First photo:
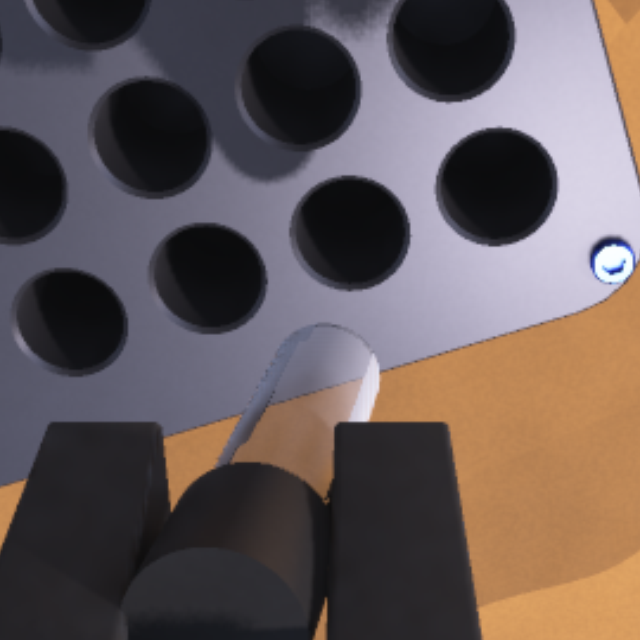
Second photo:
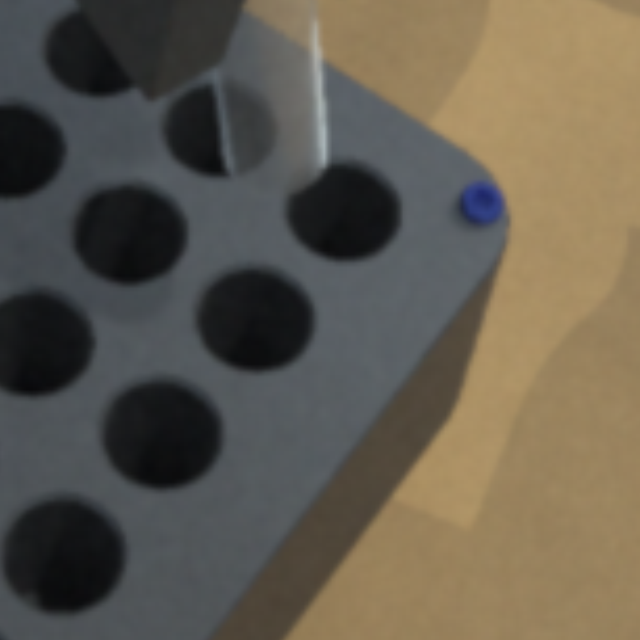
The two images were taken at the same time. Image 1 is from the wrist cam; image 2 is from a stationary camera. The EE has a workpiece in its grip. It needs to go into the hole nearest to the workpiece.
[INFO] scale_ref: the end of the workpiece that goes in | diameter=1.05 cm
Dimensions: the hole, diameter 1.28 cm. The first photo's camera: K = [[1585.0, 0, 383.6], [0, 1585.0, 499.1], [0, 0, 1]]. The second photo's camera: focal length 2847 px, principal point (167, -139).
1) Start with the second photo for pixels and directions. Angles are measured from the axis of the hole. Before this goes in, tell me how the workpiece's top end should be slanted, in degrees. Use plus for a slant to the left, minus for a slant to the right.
-8.8°
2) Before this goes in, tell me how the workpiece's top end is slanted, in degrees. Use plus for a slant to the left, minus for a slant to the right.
+8.8°
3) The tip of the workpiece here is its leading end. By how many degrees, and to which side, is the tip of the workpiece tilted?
8.8° to the right
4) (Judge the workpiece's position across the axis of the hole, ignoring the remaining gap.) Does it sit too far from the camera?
No.
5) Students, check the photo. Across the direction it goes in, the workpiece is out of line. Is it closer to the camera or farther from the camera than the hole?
Closer
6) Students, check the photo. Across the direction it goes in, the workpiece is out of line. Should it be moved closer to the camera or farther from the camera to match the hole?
Farther
